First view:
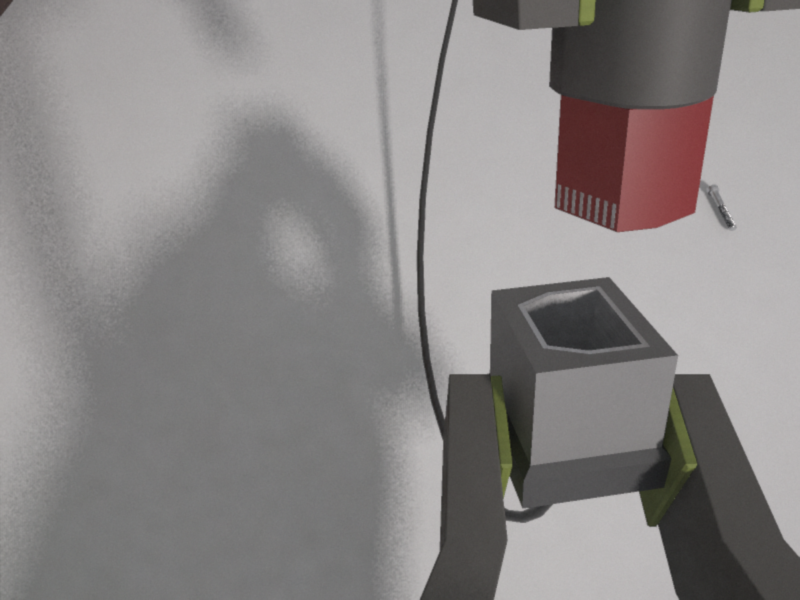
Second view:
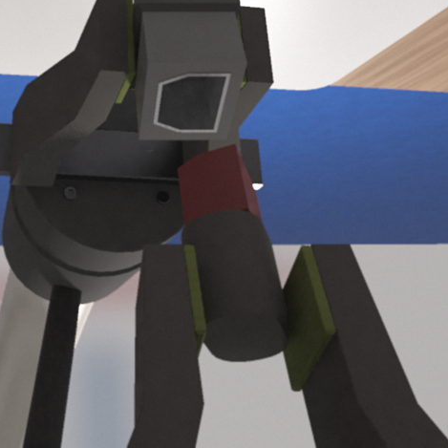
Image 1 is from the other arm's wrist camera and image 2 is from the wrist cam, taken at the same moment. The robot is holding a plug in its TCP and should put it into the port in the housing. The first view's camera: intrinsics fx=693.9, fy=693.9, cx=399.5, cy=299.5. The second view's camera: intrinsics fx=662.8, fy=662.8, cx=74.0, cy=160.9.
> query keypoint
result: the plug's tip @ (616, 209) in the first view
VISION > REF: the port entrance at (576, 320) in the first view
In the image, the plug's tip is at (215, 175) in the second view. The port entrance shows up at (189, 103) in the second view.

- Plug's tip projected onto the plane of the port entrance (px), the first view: (603, 323)
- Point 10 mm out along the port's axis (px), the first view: (581, 264)
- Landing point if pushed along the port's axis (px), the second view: (204, 109)
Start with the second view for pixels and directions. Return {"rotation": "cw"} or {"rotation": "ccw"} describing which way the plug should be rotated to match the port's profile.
{"rotation": "cw"}
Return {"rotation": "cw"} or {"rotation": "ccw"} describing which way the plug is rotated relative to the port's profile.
{"rotation": "ccw"}
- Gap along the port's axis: 19.6 mm
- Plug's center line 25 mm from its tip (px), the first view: (634, 26)
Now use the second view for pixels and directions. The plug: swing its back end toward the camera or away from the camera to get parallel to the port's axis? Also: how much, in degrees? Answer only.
Away, 1°
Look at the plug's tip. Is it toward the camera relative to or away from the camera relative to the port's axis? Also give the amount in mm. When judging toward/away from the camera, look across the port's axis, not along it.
Away, 2.8 mm
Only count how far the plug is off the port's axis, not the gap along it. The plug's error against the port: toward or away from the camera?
Away
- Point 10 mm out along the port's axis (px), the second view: (194, 135)
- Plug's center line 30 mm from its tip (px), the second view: (237, 299)
